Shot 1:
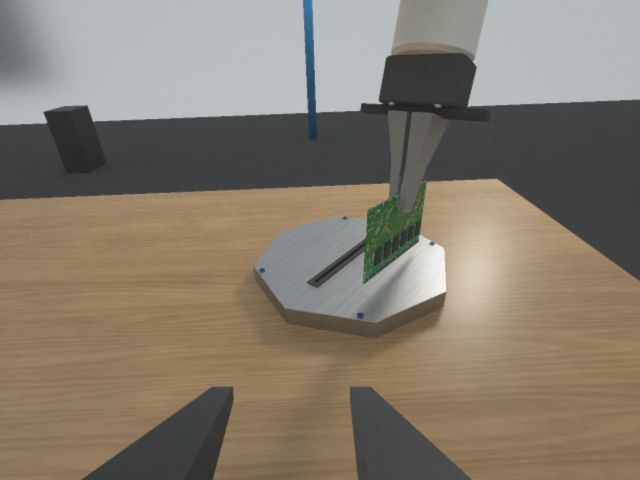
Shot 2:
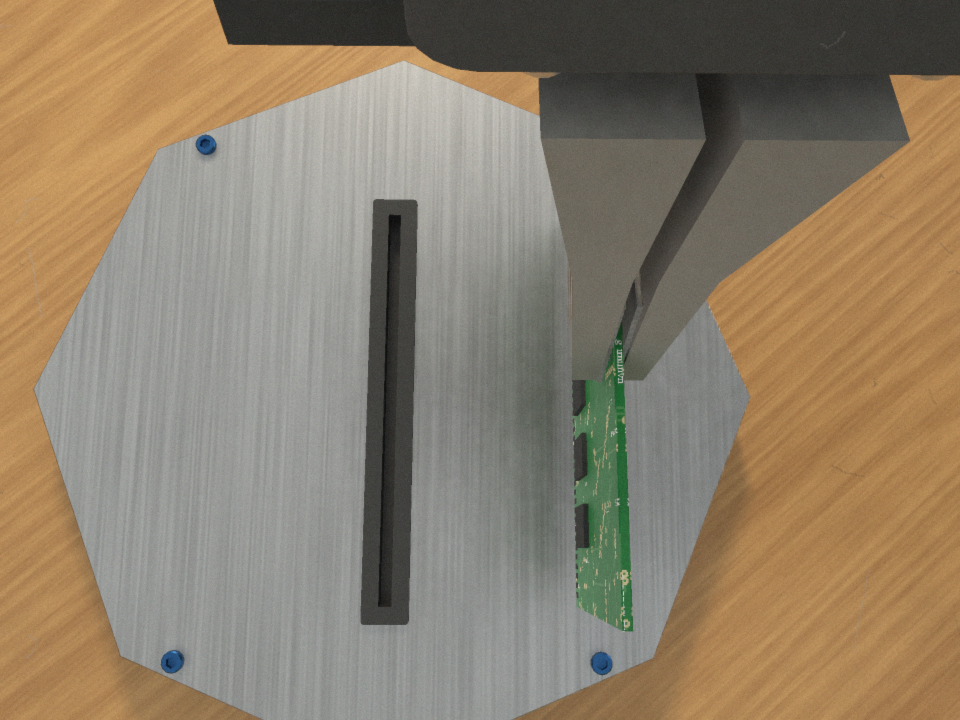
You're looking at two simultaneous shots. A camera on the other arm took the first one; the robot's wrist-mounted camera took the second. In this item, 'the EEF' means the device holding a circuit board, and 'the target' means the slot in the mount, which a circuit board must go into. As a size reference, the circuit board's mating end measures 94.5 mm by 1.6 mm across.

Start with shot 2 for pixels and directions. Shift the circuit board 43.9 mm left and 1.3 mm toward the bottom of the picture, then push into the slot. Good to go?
Not yet. Tilt the circuit board's top 5° toward the bottom of the picture, pivoting on its leading end. Then make that move, and guide it straight in.
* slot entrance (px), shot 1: (348, 256)
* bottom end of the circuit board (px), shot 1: (393, 260)
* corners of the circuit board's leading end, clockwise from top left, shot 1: (364, 282), (416, 242), (417, 243), (366, 282)
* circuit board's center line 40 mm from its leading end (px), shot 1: (398, 214)
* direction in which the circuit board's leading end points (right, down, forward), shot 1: [0.00, 0.91, 0.42]
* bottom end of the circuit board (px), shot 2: (575, 393)
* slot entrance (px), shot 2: (389, 403)
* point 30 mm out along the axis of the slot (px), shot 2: (377, 389)
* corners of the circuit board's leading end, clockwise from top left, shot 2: (568, 214), (574, 214), (583, 595), (576, 595)
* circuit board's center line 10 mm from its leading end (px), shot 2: (580, 384)
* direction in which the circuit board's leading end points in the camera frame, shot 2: [0.00, 0.24, 0.97]
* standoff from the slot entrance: 10.9 mm
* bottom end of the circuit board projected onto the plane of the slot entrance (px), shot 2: (569, 398)
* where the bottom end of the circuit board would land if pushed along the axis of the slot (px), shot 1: (392, 271)
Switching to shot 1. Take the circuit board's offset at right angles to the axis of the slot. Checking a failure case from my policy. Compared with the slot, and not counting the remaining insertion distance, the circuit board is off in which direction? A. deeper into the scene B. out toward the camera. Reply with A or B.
B
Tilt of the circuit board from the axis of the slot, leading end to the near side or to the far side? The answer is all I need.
near side
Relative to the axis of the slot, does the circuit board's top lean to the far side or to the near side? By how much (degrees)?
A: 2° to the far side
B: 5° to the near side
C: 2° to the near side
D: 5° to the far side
D
